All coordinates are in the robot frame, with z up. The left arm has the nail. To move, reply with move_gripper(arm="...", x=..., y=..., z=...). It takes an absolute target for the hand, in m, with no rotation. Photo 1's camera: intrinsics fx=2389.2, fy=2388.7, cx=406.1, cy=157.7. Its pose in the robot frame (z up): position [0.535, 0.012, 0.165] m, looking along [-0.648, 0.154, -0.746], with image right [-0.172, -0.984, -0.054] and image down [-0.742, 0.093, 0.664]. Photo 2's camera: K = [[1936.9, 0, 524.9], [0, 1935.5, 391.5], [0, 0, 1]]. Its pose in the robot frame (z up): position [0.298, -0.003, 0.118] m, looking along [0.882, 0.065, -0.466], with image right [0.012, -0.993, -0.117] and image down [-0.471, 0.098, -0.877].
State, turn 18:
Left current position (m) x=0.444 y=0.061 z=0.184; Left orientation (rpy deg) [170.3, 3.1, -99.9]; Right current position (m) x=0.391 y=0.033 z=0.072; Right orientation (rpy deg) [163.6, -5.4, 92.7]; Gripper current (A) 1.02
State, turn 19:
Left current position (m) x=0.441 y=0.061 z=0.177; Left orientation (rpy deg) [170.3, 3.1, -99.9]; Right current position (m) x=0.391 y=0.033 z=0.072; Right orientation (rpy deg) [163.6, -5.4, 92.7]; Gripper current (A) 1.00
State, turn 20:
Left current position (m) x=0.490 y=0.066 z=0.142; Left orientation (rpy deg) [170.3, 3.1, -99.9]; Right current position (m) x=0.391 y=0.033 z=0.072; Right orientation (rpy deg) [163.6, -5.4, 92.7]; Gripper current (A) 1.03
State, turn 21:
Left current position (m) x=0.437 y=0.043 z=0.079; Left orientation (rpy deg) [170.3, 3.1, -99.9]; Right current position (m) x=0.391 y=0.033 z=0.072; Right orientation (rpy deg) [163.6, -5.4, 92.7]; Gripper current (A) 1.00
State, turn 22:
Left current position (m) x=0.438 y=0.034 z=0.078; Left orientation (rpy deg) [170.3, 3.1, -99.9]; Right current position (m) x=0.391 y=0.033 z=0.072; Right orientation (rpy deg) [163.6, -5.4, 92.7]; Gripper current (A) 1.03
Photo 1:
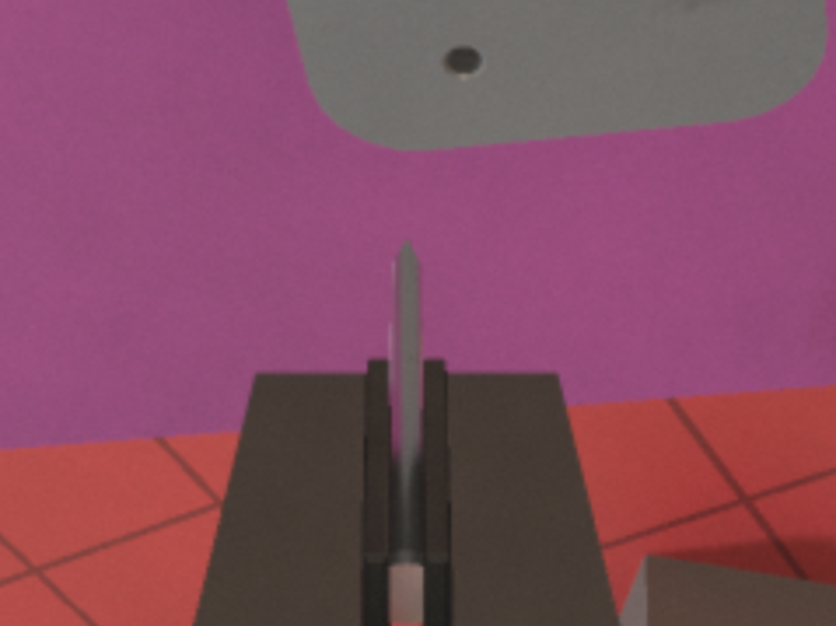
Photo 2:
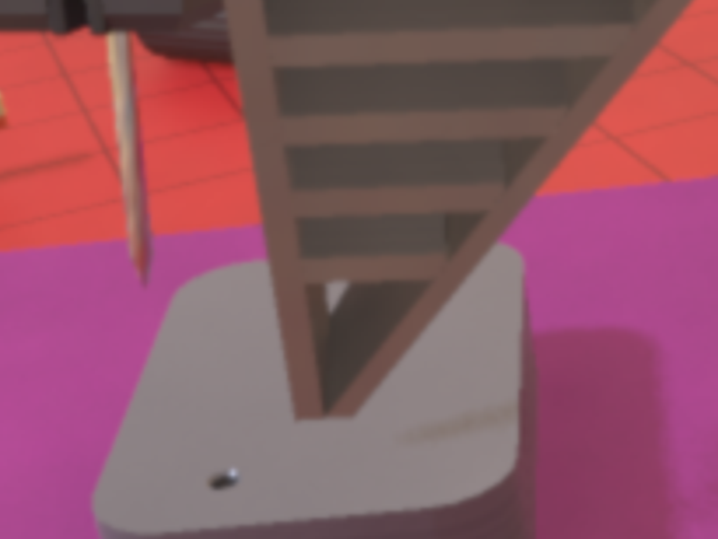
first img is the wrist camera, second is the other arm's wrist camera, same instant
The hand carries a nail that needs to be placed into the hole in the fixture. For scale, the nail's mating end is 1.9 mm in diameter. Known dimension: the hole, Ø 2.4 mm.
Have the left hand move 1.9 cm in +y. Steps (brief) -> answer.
Now at x=0.438 y=0.034 z=0.078
Move by x=0.000 y=0.019 z=0.000
x: 0.438 + 0.000 = 0.438
y: 0.034 + 0.019 = 0.053
z: 0.078 + 0.000 = 0.078
So: move_gripper(arm="left", x=0.438, y=0.053, z=0.078)

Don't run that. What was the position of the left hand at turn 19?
x=0.441 y=0.061 z=0.177

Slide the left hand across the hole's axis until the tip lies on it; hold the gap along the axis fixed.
move_gripper(arm="left", x=0.438, y=0.031, z=0.078)
